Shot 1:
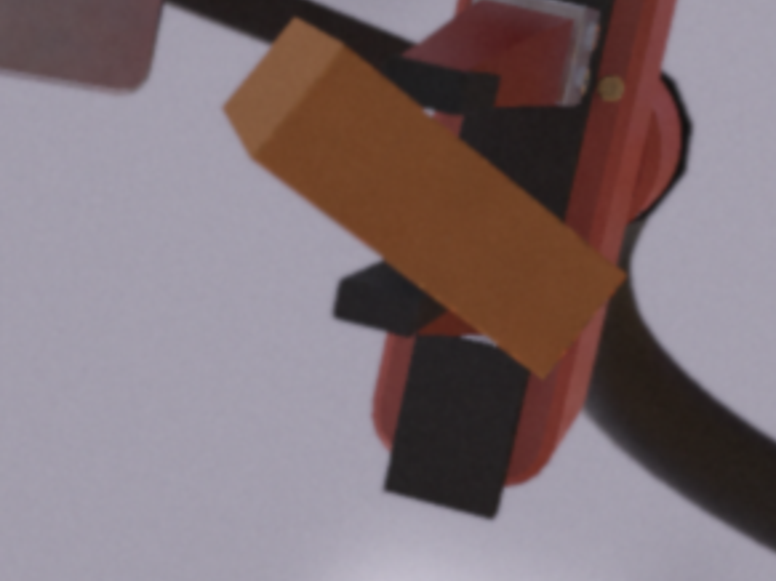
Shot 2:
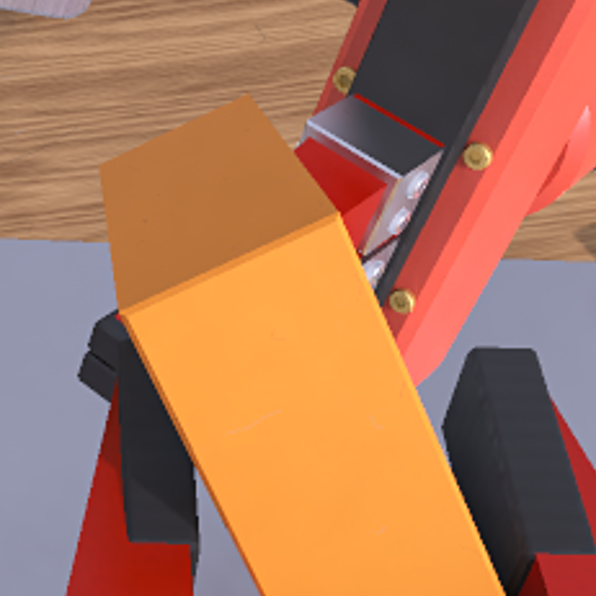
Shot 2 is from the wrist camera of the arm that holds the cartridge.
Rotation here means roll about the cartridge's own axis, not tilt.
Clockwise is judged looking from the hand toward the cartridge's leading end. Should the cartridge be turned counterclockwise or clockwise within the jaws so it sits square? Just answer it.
clockwise
